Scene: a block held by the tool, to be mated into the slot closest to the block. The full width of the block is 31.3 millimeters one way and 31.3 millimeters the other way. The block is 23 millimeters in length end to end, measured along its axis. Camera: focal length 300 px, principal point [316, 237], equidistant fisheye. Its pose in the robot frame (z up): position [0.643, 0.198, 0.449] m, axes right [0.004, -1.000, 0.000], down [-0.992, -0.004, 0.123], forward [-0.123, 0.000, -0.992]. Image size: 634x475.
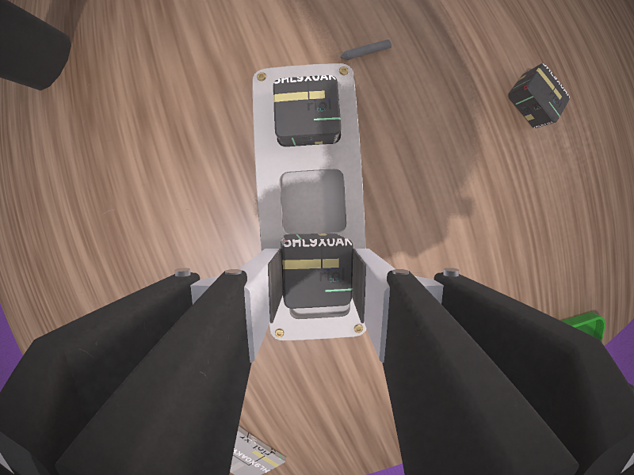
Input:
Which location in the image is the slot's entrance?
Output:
[318, 289]

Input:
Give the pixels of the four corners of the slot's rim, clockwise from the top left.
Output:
[285, 261], [348, 257], [350, 316], [290, 319]

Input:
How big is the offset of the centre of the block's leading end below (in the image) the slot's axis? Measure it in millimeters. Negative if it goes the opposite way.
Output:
-15

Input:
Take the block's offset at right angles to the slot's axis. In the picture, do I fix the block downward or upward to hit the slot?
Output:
Fix it downward in the picture.

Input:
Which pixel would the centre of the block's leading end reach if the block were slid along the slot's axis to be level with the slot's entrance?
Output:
[311, 261]

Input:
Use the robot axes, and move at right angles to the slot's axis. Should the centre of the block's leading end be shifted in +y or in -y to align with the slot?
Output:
-y

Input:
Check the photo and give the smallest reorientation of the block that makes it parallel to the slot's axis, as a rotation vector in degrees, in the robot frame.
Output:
[-9, 0, 0]

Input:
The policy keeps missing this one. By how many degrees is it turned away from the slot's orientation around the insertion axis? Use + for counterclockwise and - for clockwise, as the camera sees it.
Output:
-3.6°

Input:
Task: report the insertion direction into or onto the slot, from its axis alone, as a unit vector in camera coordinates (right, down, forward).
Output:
[0.00, -0.12, 0.99]

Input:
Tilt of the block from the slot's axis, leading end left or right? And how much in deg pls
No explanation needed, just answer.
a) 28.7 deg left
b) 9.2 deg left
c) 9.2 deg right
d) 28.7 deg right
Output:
b

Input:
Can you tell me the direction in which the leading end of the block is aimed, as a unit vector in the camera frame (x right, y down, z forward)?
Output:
[-0.16, -0.12, 0.98]

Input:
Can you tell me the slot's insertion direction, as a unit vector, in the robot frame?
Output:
[0.00, 0.00, -1.00]

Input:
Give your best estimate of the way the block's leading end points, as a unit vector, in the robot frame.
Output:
[0.00, 0.16, -0.99]

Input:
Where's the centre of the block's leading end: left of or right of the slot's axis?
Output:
Left

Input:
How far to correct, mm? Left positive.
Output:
-4 mm

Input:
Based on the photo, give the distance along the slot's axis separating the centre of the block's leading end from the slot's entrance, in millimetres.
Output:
5 mm

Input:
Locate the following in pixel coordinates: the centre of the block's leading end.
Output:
[311, 263]

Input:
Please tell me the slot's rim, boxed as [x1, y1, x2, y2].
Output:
[285, 257, 350, 319]

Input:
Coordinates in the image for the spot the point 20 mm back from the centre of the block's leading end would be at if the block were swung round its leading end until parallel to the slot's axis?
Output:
[310, 273]

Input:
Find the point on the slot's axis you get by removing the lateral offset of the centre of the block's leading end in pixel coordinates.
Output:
[318, 292]

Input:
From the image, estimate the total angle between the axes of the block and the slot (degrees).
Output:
9.2 deg
